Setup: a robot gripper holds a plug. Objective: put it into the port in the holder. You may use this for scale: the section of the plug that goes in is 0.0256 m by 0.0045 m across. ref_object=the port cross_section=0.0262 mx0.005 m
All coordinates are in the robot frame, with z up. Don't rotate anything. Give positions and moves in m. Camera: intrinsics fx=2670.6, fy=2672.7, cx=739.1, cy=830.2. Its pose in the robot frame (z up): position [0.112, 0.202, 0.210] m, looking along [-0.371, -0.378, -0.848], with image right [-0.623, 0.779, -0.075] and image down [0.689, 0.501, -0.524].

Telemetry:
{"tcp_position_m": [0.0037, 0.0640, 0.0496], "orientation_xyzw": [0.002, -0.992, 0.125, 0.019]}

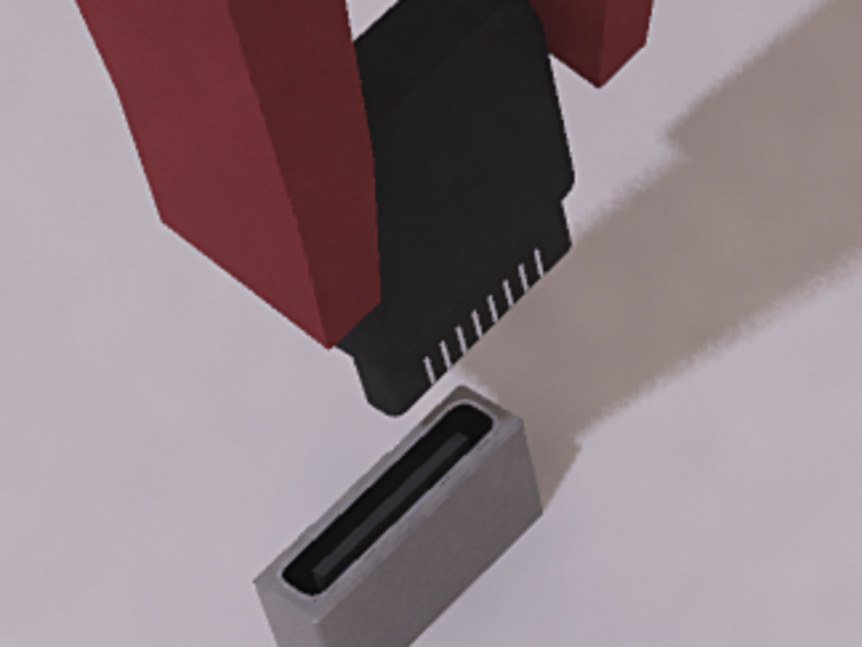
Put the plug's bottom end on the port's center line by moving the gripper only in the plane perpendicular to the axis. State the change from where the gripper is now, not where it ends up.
[0.0144, -0.0001, 0.0000]
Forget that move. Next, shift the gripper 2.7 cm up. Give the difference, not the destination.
[0.0000, 0.0000, 0.0270]
